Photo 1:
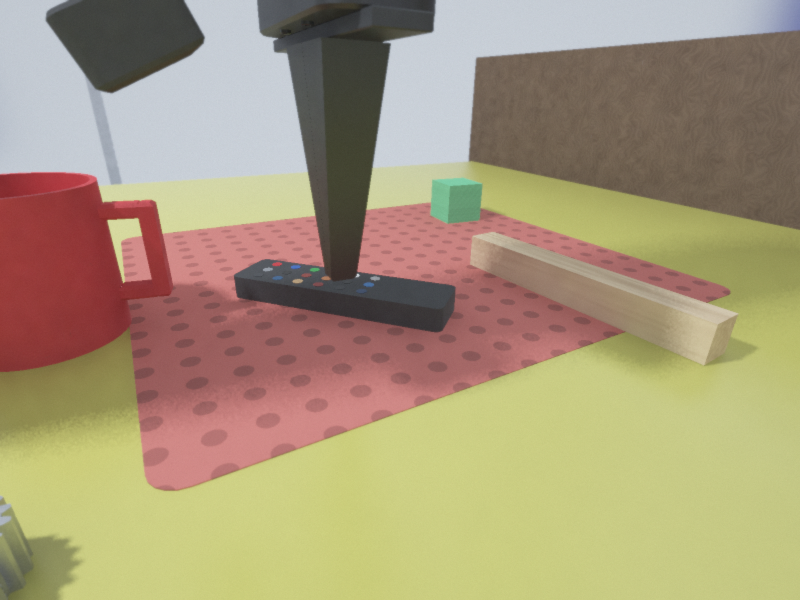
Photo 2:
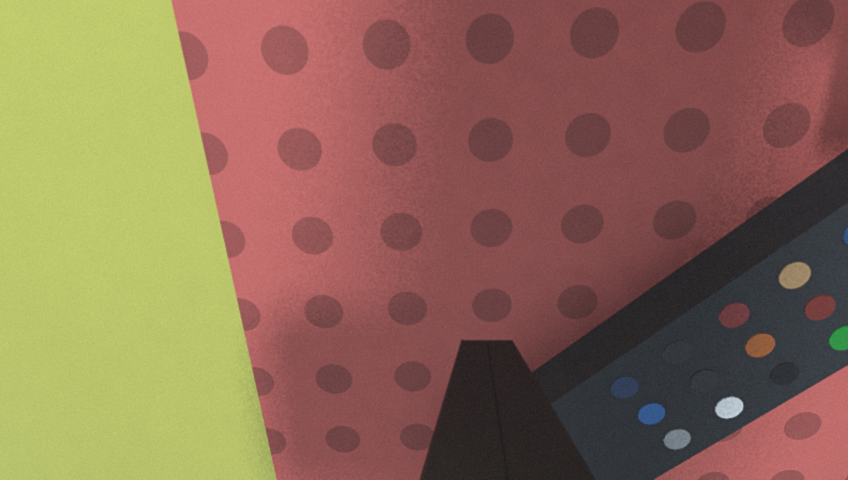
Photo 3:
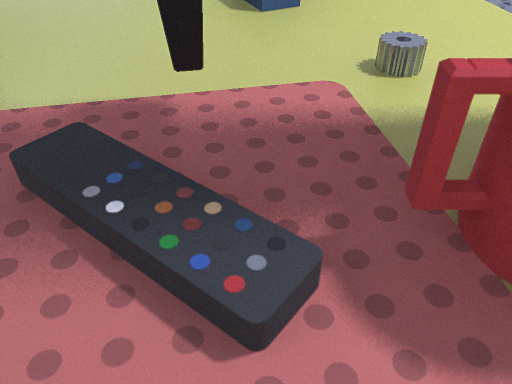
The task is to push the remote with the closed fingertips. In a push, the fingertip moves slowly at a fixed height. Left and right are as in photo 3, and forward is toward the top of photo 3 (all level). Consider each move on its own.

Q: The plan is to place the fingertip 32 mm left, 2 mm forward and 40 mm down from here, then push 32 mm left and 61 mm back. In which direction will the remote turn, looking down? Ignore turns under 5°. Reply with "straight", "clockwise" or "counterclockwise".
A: counterclockwise

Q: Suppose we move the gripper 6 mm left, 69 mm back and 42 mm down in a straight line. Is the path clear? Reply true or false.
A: false

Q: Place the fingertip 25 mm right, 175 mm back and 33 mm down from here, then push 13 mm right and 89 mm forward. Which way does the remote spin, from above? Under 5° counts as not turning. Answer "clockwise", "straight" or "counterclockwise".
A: counterclockwise

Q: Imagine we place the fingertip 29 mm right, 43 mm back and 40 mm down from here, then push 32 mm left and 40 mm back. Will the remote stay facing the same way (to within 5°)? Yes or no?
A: No

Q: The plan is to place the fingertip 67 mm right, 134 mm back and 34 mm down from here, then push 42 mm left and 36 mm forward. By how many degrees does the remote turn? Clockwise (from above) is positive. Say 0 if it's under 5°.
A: 0
